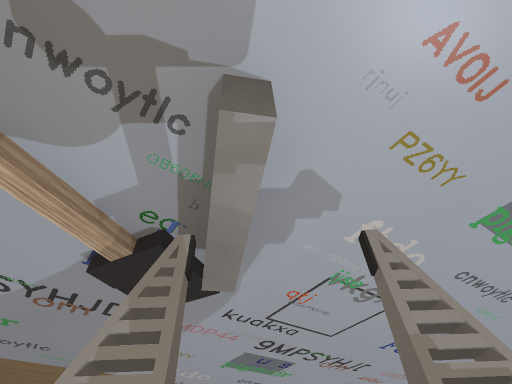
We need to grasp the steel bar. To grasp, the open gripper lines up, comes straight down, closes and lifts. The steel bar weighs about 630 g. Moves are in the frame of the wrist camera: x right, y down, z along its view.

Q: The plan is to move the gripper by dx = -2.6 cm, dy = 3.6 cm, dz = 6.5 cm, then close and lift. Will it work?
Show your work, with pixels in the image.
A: Open fingertips: [172, 284] and [274, 281]
Their height above the table: 3.8 cm
Way in: clear.
Between the pads: nothing. They close 0.7 cm short of it.
Answer: No.
